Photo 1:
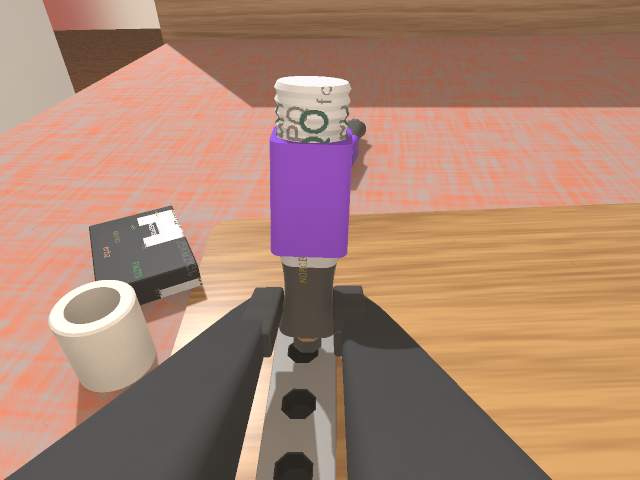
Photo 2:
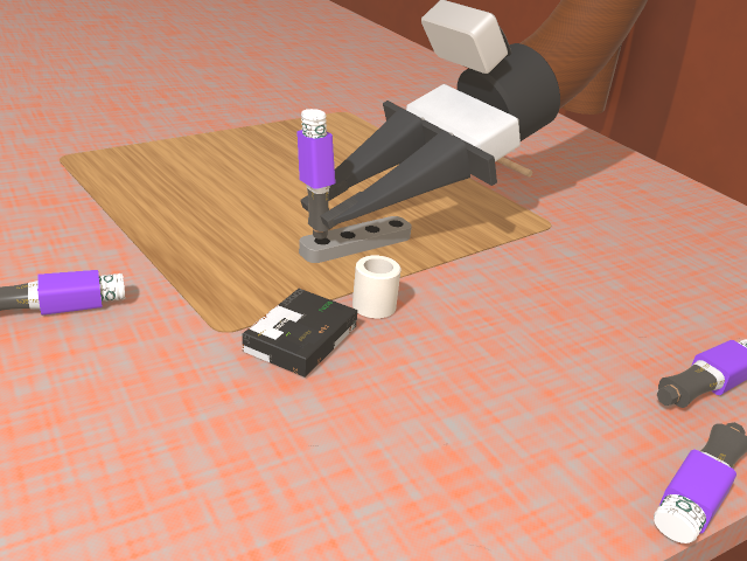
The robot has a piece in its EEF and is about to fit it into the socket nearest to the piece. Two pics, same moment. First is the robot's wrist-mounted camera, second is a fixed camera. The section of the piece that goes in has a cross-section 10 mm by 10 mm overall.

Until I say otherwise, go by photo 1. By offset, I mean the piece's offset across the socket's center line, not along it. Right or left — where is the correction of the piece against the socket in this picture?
Left
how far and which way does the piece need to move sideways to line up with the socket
1.9 mm left
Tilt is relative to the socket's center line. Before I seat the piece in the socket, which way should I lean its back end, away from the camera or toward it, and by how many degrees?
Toward the camera, by 4.4 degrees.
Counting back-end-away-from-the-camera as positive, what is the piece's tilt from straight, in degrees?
4.4 degrees
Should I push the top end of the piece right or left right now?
Left
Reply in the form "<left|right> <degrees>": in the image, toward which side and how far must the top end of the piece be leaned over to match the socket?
left 4.1
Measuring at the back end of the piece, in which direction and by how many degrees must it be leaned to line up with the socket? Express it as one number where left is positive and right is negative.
+4.1°
